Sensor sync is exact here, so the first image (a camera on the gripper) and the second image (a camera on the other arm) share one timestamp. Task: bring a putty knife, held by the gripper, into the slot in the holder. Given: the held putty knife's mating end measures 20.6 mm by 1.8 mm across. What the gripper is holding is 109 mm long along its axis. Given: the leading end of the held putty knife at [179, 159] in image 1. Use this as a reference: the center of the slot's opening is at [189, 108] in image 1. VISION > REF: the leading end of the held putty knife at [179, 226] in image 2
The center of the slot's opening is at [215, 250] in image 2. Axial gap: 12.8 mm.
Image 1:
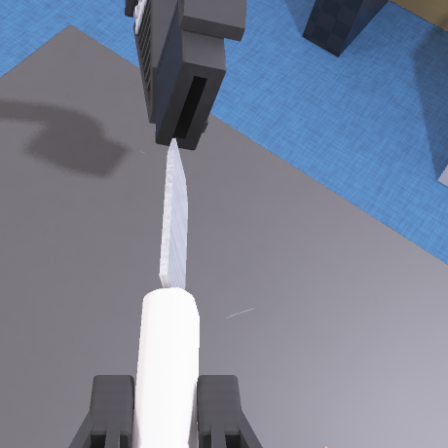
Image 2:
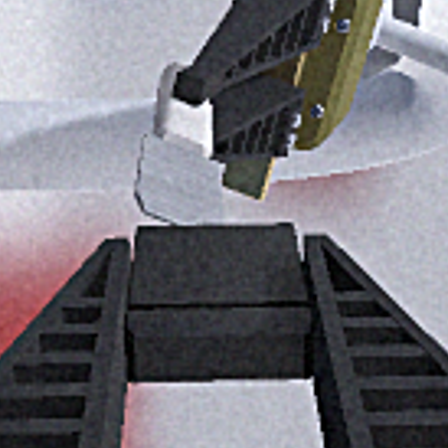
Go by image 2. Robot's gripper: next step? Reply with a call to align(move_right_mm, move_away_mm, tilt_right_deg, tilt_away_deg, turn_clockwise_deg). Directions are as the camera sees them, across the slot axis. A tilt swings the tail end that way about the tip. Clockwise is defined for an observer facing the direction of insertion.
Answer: align(7.3, -1.2, 0, -3, 25)

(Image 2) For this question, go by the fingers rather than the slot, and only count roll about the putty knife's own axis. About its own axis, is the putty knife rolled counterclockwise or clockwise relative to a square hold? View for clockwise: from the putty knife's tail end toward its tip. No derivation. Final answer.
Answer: Counterclockwise
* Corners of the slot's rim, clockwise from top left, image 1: [194, 75], [207, 78], [184, 139], [172, 136]
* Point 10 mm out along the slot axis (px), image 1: [190, 133]
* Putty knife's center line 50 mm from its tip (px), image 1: [171, 317]
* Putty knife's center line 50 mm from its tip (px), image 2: [181, 145]
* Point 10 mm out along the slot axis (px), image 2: [214, 227]
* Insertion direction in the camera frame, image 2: [0.02, 0.39, -0.92]
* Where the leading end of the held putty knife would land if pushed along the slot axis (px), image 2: [178, 256]
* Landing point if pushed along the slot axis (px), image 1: [178, 127]
